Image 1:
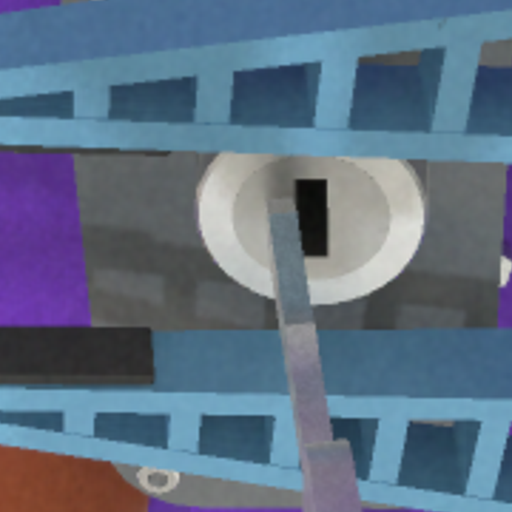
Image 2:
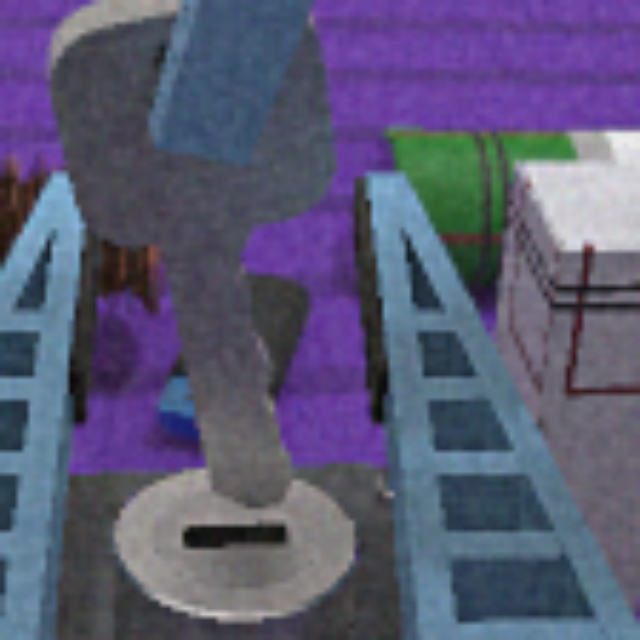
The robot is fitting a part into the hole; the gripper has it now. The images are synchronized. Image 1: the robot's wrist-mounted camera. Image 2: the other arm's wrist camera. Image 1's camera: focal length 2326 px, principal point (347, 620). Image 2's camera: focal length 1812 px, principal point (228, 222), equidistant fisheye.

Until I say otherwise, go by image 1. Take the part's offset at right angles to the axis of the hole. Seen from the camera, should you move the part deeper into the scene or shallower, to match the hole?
Deeper

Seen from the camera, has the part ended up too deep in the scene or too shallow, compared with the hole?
Too shallow

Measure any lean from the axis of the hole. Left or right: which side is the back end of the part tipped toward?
Right

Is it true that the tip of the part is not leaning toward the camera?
No

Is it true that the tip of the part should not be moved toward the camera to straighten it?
Yes

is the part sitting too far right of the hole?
no

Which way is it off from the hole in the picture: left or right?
Left

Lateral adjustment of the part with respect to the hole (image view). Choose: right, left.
Right
